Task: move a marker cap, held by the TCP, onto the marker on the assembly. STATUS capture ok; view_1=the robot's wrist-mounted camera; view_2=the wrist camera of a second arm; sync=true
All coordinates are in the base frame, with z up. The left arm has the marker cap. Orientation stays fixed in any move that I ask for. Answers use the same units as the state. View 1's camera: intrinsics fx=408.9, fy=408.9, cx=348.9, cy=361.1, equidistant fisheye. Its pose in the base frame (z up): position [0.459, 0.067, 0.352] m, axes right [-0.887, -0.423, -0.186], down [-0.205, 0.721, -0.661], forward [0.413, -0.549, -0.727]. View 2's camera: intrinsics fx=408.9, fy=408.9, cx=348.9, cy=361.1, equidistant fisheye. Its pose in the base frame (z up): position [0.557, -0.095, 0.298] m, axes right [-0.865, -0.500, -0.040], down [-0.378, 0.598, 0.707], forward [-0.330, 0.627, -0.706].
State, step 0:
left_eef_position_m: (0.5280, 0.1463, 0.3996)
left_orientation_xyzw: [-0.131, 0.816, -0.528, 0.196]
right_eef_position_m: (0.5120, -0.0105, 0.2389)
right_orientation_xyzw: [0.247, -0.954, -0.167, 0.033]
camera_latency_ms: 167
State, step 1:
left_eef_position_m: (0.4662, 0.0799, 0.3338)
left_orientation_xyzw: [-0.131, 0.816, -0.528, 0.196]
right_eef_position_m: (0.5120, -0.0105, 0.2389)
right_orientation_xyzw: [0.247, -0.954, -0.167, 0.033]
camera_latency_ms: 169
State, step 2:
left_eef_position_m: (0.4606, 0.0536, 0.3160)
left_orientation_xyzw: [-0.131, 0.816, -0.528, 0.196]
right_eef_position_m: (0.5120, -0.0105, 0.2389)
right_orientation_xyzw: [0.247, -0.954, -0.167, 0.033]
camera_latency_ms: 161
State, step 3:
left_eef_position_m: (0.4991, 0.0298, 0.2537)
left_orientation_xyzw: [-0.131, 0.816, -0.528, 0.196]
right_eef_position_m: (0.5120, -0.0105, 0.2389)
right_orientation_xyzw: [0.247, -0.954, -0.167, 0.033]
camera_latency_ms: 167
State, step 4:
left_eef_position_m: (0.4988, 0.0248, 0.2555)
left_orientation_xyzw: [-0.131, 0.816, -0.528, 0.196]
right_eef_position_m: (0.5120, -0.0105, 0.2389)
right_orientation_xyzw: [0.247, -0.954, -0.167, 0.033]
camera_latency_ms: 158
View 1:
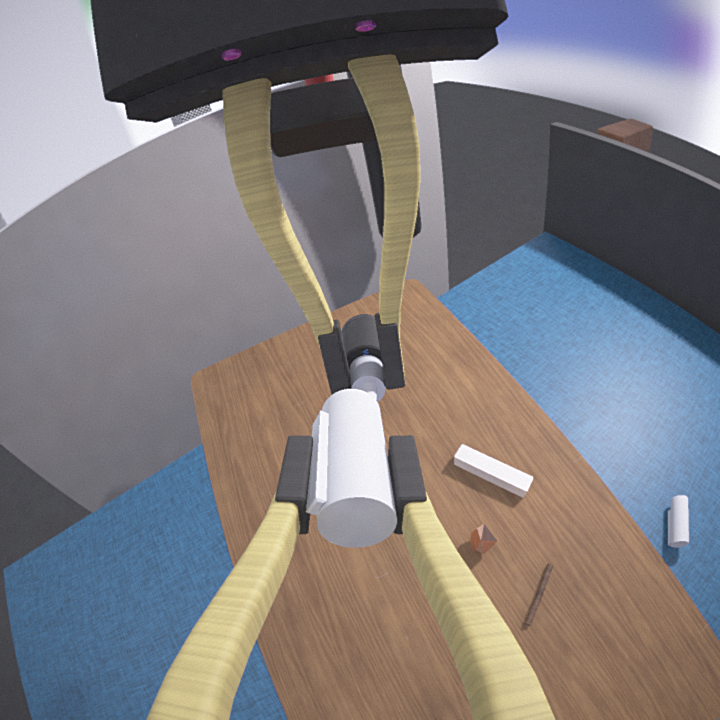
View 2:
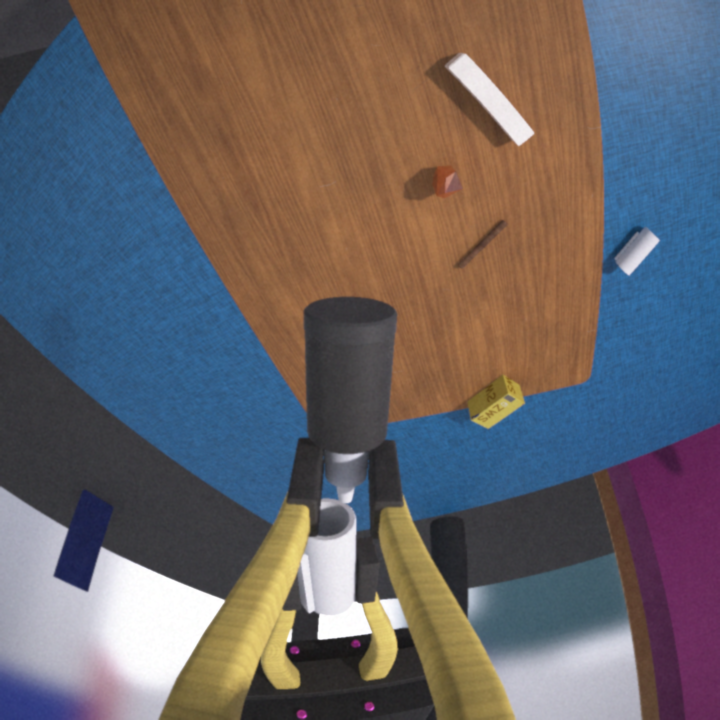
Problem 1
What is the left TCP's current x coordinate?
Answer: 0.4988 m
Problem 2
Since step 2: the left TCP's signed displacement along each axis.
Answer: (0.0382, -0.0288, -0.0605)
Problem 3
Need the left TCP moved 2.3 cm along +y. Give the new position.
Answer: (0.4988, 0.0478, 0.2555)
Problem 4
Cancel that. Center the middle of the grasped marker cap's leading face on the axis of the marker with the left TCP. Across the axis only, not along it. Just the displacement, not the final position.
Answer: (-0.0053, -0.0020, -0.0024)
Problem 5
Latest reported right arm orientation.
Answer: [0.247, -0.954, -0.167, 0.033]
